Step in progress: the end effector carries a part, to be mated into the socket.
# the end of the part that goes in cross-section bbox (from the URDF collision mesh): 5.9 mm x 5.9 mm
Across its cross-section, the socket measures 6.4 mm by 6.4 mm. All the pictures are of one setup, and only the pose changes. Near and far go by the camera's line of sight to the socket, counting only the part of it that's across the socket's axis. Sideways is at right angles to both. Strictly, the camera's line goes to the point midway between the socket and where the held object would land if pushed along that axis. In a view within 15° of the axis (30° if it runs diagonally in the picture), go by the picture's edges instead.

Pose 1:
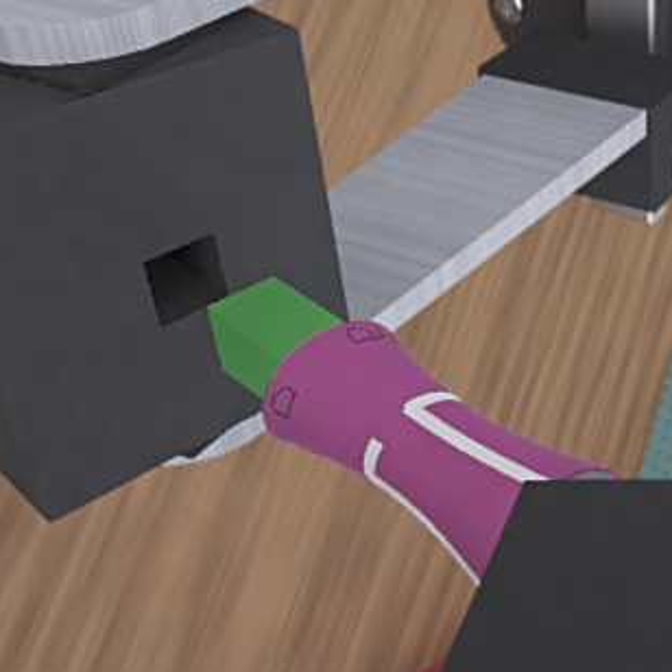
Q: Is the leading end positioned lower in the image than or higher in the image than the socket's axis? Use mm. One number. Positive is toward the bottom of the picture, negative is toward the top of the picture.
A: 0.0
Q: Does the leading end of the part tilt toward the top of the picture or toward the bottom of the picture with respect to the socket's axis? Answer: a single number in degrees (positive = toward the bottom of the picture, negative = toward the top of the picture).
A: 0
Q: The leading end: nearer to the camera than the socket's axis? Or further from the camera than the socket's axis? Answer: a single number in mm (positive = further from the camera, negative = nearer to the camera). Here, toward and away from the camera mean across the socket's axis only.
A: 0.0
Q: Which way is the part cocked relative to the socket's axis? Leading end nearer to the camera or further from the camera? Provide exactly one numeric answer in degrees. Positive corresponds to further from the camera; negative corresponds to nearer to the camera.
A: 0
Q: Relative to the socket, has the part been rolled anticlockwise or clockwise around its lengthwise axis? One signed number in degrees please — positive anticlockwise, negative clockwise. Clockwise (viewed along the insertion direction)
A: 0
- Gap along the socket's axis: 8.7 mm

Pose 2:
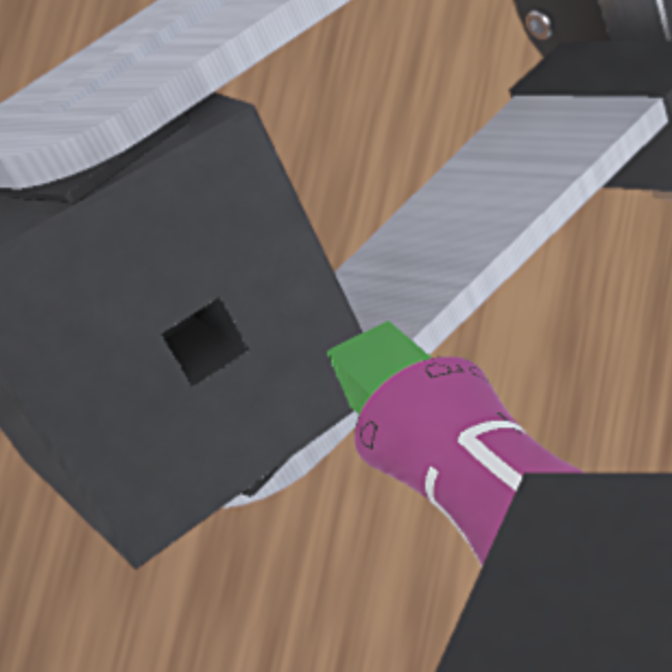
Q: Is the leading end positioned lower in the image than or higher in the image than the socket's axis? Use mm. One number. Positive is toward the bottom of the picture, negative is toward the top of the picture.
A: -5.8
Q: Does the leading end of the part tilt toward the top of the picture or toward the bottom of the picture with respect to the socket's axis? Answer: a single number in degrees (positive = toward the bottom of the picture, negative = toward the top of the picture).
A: -8
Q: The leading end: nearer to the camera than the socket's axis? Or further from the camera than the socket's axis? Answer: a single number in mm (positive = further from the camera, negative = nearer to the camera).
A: 3.4
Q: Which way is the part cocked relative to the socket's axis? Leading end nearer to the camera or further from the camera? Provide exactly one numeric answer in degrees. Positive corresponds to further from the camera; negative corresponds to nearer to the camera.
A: 5
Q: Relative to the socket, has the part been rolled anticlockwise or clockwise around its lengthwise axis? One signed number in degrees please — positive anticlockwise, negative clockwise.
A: -3
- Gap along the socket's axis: 18.3 mm

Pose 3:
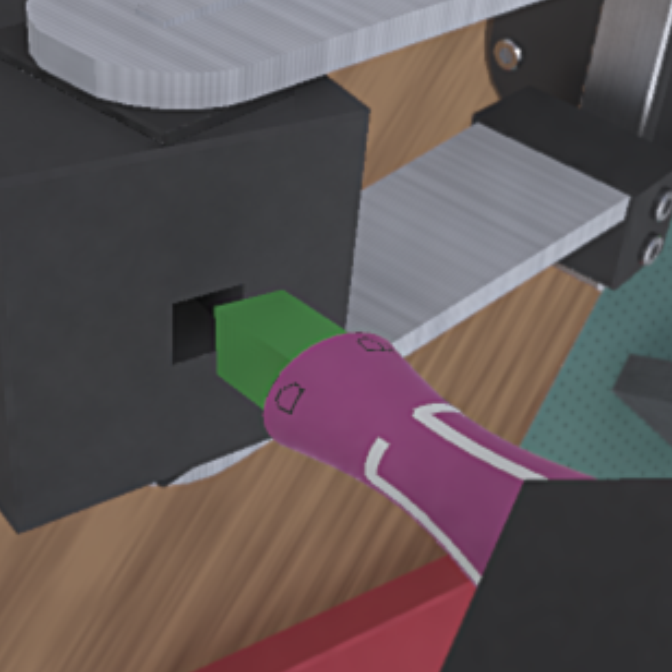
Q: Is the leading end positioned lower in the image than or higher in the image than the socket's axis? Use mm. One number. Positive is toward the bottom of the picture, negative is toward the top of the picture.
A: -1.9
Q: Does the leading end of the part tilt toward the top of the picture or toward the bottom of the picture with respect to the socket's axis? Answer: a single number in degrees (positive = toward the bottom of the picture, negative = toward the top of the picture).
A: 6
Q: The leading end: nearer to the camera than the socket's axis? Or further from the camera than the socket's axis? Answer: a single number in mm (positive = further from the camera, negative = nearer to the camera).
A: -3.4
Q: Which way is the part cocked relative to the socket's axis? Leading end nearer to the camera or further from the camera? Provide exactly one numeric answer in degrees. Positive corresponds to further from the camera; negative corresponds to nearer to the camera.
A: 8
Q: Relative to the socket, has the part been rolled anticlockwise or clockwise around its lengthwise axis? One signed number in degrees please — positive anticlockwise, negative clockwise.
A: -2
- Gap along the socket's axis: 6.5 mm

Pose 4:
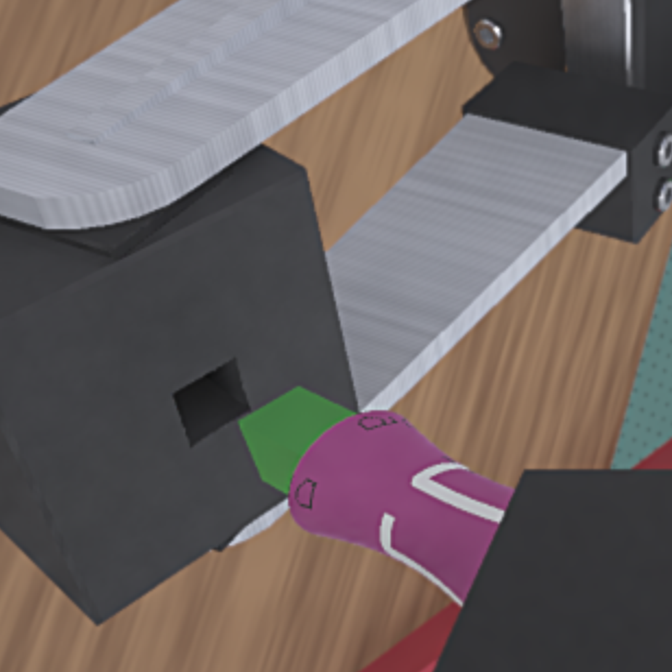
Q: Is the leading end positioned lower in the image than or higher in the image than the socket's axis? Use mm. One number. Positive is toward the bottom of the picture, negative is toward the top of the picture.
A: -1.4
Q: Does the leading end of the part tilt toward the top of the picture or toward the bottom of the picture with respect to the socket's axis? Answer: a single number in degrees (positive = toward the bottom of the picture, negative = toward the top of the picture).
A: 5
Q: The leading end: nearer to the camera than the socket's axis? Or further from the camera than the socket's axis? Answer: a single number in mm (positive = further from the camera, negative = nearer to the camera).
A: -2.3
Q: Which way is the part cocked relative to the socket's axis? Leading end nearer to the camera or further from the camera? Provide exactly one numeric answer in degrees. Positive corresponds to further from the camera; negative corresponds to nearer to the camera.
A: 13
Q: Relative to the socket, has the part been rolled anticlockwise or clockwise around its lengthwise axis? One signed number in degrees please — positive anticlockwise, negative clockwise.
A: -1
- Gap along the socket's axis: 10.3 mm

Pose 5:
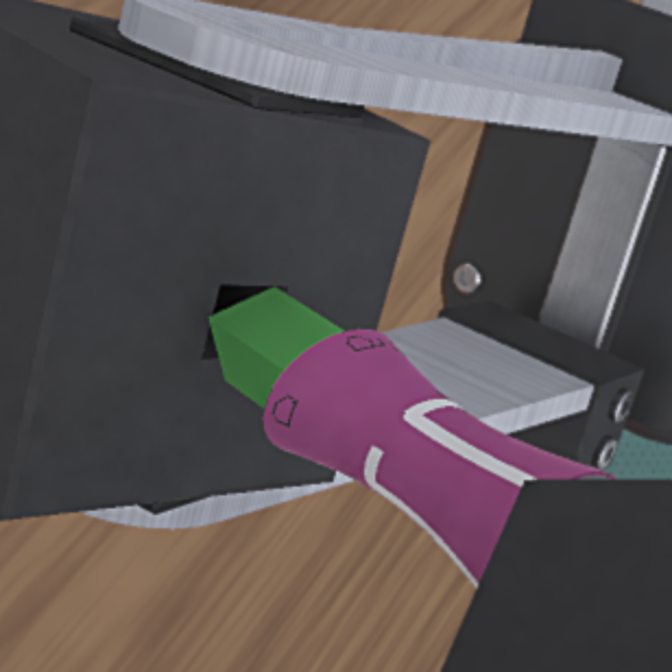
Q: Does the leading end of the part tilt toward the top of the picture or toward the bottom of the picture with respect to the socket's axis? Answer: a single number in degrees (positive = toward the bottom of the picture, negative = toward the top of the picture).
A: 0
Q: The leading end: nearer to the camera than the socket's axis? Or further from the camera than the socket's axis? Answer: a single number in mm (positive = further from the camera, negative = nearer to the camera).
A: -1.5
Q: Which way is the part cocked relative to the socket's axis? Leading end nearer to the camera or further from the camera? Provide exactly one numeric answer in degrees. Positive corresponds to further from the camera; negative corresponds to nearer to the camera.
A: 1
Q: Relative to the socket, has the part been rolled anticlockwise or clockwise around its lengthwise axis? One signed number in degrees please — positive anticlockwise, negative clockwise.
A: 28
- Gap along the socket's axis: 2.6 mm

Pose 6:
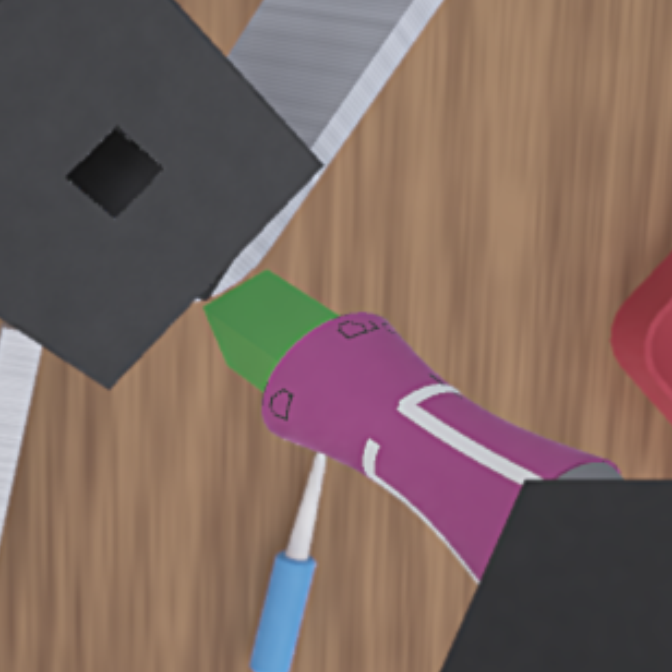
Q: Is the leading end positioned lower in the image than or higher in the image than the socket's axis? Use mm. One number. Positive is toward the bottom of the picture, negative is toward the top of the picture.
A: 2.0
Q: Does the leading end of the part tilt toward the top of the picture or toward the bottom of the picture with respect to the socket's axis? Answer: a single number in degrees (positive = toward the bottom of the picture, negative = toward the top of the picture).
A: 4
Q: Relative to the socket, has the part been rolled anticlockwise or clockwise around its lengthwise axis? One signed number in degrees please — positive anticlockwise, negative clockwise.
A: -23
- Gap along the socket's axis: 25.4 mm

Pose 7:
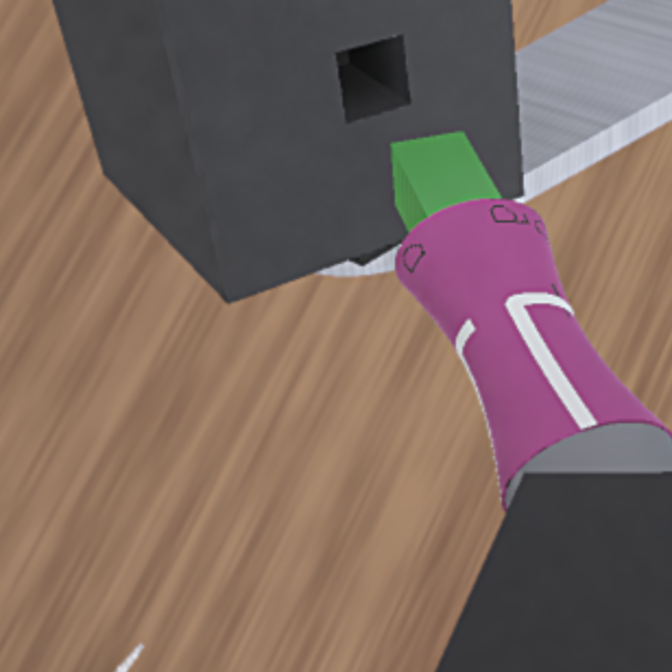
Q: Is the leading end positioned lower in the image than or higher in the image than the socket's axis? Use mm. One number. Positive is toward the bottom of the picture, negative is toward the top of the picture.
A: 3.5
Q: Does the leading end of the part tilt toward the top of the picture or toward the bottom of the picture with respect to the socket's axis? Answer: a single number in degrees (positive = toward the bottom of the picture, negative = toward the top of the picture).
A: -16
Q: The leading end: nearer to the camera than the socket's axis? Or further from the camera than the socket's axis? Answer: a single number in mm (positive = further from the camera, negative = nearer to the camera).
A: 1.7
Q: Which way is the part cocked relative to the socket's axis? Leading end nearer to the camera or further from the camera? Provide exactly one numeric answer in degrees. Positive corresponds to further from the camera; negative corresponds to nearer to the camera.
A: 4
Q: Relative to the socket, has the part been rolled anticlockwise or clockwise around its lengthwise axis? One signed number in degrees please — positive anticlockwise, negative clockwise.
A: 0
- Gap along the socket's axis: 10.3 mm

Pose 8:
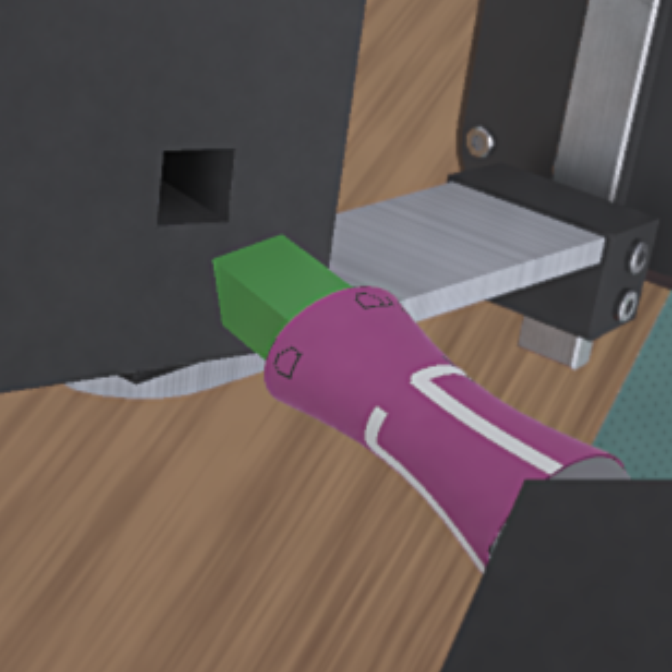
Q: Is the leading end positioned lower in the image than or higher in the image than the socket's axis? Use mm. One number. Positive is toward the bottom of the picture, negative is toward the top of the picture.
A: 3.8
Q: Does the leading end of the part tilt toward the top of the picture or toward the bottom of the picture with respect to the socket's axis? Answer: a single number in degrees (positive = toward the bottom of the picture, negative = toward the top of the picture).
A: -3
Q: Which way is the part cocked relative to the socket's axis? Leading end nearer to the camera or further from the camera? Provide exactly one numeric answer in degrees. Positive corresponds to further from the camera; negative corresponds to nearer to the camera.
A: -2
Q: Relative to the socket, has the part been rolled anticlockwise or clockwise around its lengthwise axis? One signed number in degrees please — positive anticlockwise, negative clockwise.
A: 16
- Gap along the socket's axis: 10.5 mm
